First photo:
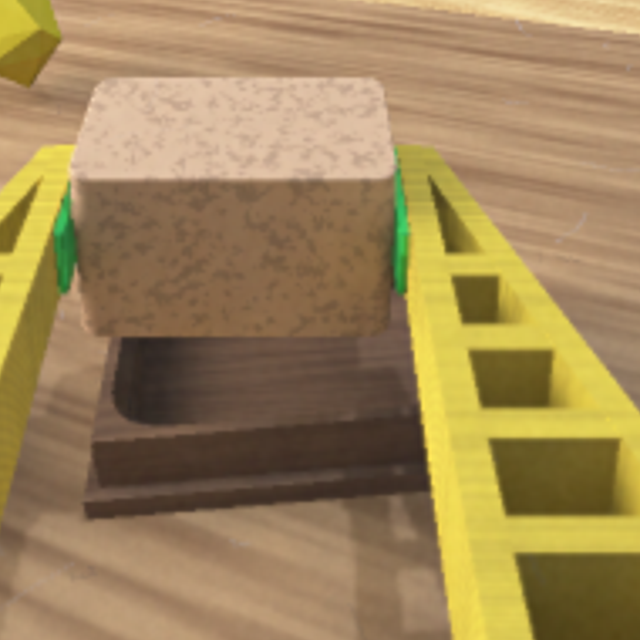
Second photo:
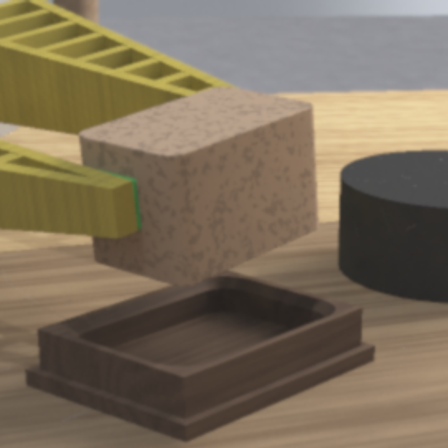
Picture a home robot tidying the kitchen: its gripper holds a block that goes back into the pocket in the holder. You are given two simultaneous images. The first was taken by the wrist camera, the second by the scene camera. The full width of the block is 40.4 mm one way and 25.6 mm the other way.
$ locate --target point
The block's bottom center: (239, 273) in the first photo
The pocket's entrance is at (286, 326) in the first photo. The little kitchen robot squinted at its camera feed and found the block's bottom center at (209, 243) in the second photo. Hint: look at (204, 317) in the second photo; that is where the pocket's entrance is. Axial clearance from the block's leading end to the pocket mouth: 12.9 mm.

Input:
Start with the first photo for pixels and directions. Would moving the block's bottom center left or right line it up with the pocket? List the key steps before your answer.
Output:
Bottom at (239, 273), pocket at (286, 326)
Gap along the axis ≈ 12.9 mm
Pushed straight in, it lands at (249, 346)
Its miss has a component of 39.7 px left
Scale that way ≈ 6.88 px/mm
Offset = 39.7 / 6.88 = 5.8 mm
Answer: right
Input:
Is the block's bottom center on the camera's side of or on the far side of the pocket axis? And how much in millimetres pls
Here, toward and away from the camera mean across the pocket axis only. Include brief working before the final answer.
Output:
The first photo: bottom at (239, 273), pocket at (286, 326)
The second photo: bottom at (209, 243), pocket at (204, 317)
Let g be the gap along the axis, d the offset away from the first photo's camera, and s the offset to the right in the first photo
s ≈ -5.8 mm
In the first photo it looks 7.8 mm out along the axis: 0.76 g + 0.65 d + 0.01 s = 7.8
In the second photo it looks 14.3 mm out along the axis: 0.95 g - 0.2 d - 0.26 s = 14.3
Solving: g = 12.8 mm, d = -2.9 mm
Answer: camera's side, 2.9 mm
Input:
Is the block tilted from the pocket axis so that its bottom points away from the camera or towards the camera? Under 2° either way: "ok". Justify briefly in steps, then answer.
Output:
Bottom at (239, 273)
20 mm back along its center line: (236, 150)
If it were straight, that would be at (223, 150)
The difference has a component of 1.5 px towards the camera
At about 4.0 px/mm, that's 1.5 / 4.0 = 0.4 mm
Its tail end leans asin(0.4 / 20) = 1° that way, so its bottom points away from the camera
Answer: ok
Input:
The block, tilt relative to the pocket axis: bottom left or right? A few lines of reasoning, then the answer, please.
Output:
Bottom at (239, 273)
20 mm back along its center line: (236, 150)
If it were straight, that would be at (223, 150)
The difference has a component of 13.3 px right
At about 7.54 px/mm, that's 13.3 / 7.54 = 1.8 mm
Its tail end leans asin(1.8 / 20) = 5° that way, so its bottom points left
Answer: left
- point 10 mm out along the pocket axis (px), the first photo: (280, 271)
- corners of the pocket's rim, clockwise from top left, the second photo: (65, 328), (223, 275), (336, 307), (183, 366)
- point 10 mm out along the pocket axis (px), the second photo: (203, 268)
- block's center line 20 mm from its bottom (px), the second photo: (200, 141)
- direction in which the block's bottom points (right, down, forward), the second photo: [0.02, 0.84, 0.54]
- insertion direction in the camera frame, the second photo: [-0.04, 0.87, 0.48]
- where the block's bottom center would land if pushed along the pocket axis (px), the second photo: (210, 307)
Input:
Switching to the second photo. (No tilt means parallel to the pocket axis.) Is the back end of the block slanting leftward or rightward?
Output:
It slants leftward.
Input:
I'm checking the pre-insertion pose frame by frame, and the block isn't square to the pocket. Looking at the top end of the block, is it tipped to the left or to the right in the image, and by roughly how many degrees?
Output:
To the left, about 4°
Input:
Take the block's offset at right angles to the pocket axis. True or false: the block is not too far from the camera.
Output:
False
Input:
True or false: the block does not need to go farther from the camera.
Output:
True
